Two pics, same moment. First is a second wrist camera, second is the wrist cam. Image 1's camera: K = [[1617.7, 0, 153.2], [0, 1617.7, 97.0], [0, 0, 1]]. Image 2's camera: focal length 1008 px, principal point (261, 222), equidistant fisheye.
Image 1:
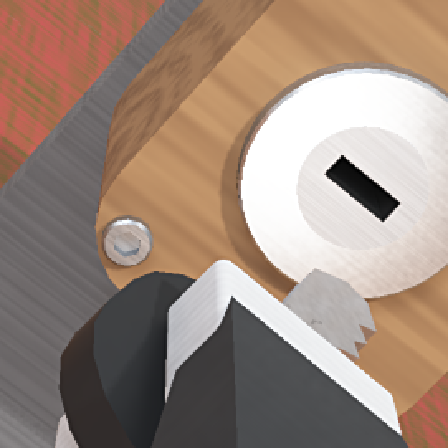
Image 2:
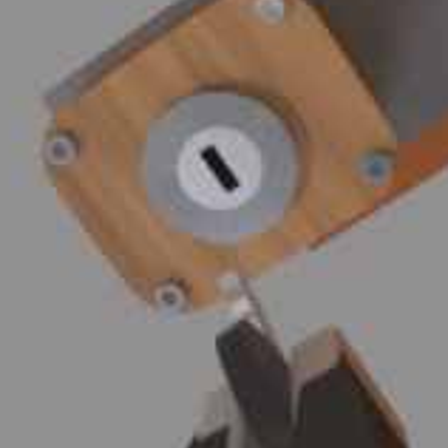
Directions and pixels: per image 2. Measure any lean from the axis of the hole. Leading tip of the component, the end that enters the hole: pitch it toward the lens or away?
Away
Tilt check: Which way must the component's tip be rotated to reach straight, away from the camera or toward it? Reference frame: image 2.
The tip must be rotated 9° away from the camera.
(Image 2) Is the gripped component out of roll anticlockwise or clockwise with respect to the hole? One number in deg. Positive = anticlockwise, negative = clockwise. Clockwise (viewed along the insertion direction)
-1
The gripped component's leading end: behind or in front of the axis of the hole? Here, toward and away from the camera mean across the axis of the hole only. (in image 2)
Behind
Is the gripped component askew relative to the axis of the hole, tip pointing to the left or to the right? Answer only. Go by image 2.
Left
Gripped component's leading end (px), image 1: (347, 301)
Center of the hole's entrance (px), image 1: (362, 188)
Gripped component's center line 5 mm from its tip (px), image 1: (333, 320)
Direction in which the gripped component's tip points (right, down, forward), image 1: [0.34, -0.19, 0.92]
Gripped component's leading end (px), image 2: (232, 277)
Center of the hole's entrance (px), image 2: (220, 168)
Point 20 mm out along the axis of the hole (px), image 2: (211, 206)
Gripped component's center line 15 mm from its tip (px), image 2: (260, 343)
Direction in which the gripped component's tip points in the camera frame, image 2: [-0.25, -0.49, 0.83]
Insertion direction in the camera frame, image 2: [0.02, -0.32, 0.95]
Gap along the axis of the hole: 35 mm
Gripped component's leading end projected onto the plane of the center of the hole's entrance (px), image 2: (242, 198)
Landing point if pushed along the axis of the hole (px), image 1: (317, 154)
